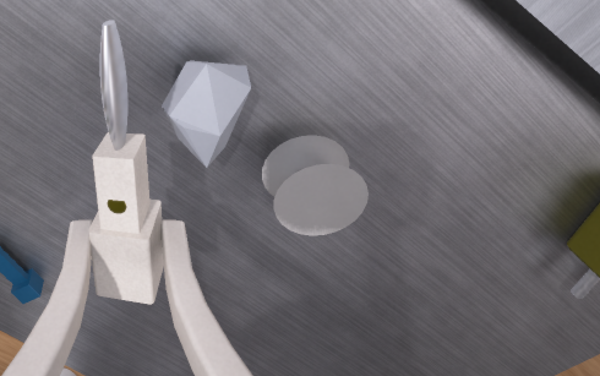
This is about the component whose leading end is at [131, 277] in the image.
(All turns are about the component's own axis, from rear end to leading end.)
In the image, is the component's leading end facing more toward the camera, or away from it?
away
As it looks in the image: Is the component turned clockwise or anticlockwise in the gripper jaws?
clockwise
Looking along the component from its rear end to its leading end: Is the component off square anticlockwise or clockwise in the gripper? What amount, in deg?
clockwise, 15 deg
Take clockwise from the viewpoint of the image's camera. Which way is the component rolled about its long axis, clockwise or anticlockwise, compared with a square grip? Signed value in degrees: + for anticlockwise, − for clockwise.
-15
